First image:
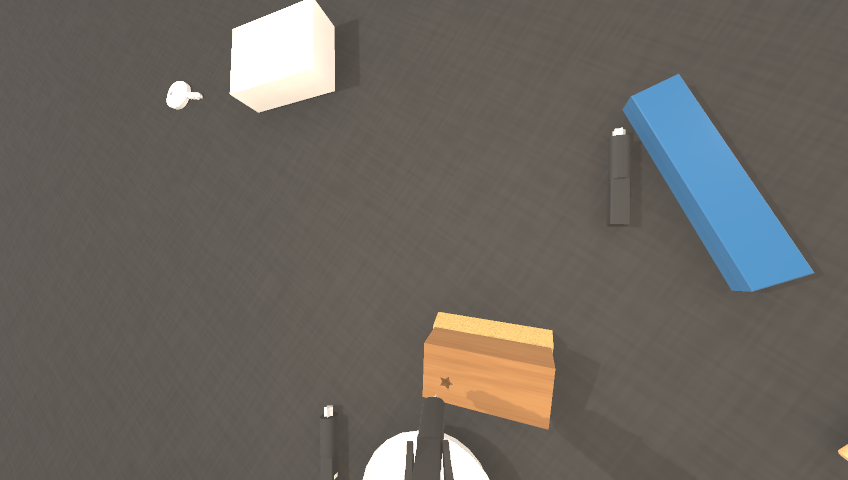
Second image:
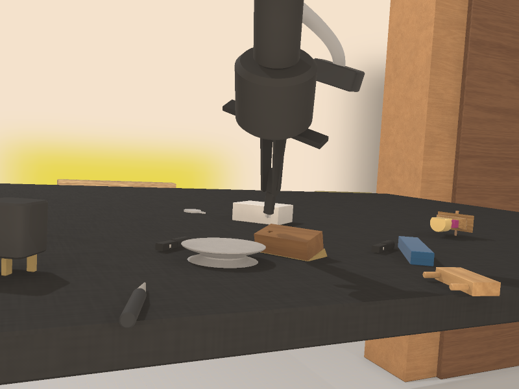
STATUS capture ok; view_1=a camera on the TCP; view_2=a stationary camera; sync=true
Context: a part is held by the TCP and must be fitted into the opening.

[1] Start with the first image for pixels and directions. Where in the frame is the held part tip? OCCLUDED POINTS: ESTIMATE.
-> (434, 400)

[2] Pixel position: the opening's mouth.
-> (446, 383)

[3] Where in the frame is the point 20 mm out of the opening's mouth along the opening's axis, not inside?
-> (435, 408)

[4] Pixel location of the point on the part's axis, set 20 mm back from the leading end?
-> (431, 430)

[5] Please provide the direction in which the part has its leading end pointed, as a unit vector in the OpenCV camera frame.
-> [0.10, -0.09, 0.99]

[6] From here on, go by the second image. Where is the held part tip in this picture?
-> (267, 217)

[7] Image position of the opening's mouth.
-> (270, 231)

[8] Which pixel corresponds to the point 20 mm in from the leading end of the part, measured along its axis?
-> (270, 200)

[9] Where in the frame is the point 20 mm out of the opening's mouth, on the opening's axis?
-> (268, 214)

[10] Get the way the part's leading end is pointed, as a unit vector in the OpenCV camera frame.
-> [-0.12, 0.93, 0.35]

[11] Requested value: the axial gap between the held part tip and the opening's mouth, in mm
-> 16.1 mm

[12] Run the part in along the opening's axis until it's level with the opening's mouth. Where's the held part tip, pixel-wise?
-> (269, 231)

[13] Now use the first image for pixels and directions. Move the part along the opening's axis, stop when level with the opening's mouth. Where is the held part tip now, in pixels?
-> (442, 380)

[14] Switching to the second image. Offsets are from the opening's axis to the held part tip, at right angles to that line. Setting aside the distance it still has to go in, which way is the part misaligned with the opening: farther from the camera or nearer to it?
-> Farther

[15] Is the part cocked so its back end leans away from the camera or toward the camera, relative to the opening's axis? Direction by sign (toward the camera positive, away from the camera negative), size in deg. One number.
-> 4

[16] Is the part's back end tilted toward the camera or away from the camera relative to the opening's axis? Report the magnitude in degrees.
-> toward, 4°

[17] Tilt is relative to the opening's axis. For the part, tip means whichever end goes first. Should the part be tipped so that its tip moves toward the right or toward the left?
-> Its tip should move toward the right.

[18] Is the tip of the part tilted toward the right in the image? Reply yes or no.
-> no

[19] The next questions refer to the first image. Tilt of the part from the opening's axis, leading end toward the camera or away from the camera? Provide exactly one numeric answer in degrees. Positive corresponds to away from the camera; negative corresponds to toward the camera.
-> 8

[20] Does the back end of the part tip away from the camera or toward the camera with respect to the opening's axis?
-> toward
